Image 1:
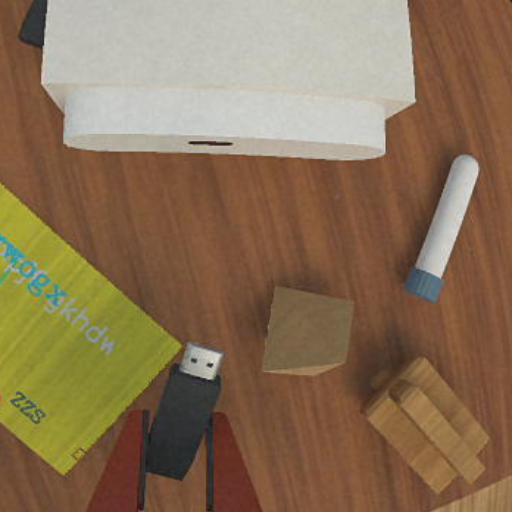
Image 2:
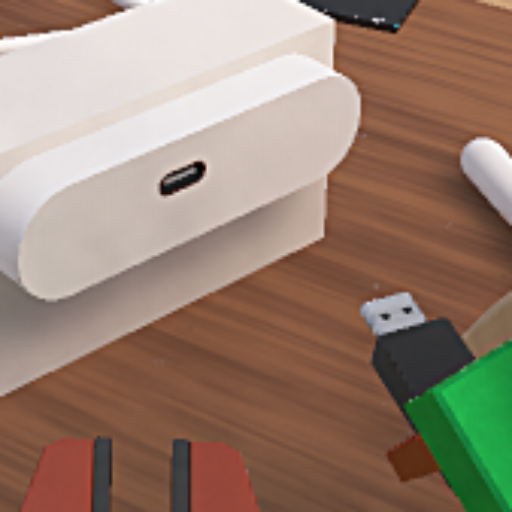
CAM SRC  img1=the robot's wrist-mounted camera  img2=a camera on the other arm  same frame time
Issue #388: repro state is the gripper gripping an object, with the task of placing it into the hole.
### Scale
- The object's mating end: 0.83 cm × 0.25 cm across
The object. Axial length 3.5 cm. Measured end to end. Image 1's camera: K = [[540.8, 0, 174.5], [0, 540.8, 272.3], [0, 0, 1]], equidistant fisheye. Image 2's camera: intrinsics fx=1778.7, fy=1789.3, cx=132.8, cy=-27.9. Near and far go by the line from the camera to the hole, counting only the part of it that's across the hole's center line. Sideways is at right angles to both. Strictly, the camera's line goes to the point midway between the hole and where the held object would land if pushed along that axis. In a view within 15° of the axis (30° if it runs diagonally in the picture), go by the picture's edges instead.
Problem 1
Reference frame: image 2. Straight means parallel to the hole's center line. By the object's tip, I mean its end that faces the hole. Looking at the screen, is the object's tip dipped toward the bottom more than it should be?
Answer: No
